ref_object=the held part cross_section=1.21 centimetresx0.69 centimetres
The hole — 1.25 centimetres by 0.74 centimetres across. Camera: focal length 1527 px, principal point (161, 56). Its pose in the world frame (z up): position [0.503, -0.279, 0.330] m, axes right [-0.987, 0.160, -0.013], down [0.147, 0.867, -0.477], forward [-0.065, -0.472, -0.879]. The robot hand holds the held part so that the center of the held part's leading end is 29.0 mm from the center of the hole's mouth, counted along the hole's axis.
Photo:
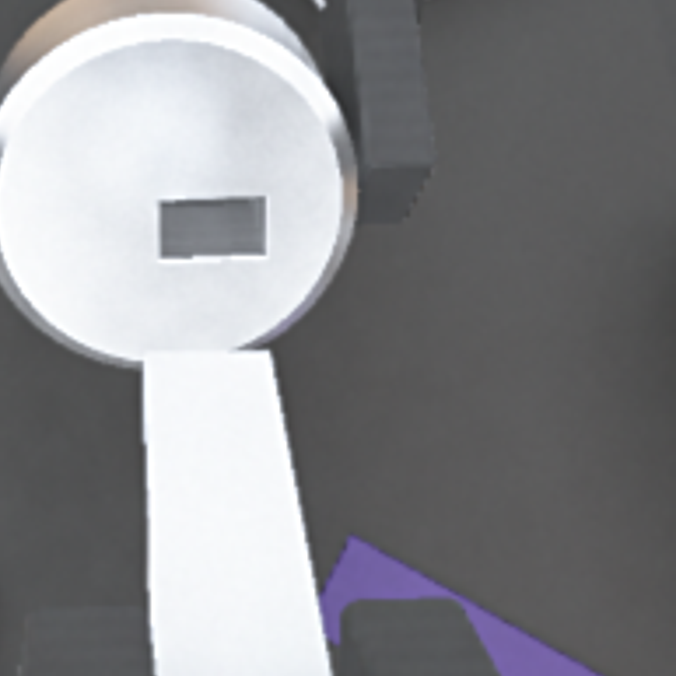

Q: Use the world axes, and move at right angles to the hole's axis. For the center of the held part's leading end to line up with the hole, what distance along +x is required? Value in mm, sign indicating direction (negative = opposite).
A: -3.8

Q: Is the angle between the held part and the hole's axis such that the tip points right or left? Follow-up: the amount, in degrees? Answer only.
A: Right, 2°

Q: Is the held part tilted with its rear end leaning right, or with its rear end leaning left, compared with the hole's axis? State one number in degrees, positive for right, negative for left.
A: -2

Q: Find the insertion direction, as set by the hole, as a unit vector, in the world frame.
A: [-0.04, -0.71, -0.70]

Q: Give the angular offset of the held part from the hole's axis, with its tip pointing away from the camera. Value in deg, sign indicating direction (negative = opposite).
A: +1

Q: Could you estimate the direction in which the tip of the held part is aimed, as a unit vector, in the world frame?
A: [-0.08, -0.70, -0.71]

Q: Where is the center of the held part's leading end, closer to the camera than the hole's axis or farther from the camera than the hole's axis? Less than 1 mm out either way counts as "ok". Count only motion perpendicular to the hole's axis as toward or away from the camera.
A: Farther

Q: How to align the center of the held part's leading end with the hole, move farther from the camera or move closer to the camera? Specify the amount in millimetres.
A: Closer, 3.3 mm

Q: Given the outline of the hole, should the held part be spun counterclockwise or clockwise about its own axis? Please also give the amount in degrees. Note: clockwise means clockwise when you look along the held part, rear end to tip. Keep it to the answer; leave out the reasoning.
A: Counterclockwise, 2°

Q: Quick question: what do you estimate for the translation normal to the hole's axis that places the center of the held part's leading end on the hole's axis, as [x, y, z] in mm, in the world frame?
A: [-3.8, -2.4, 2.6]

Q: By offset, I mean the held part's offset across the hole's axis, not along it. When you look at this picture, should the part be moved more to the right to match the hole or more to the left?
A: right
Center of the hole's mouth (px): (213, 229)
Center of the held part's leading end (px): (206, 383)
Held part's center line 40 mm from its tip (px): (234, 648)
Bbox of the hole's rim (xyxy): [158, 197, 266, 260]
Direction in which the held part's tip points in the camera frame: [-0.02, -0.28, 0.96]
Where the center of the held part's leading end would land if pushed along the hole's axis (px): (184, 261)
